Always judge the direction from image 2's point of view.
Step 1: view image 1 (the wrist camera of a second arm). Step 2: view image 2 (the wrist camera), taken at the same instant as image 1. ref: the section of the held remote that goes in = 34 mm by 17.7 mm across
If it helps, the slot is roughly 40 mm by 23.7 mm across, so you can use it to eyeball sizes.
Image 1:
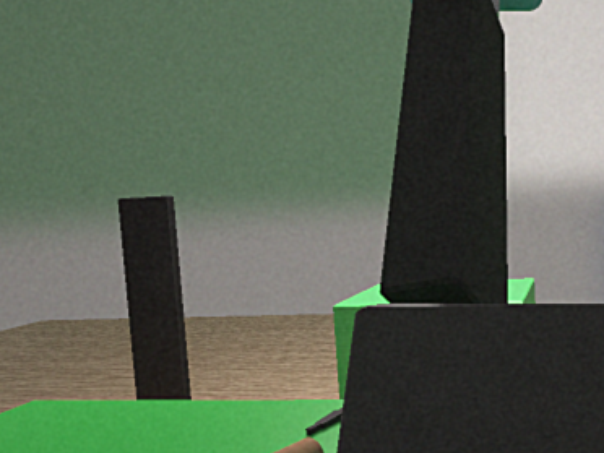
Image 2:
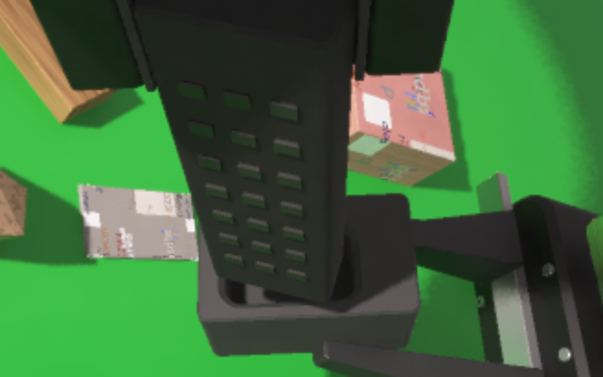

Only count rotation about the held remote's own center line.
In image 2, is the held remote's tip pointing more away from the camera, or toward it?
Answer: Away

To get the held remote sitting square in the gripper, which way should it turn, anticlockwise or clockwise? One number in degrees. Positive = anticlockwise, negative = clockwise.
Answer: 18
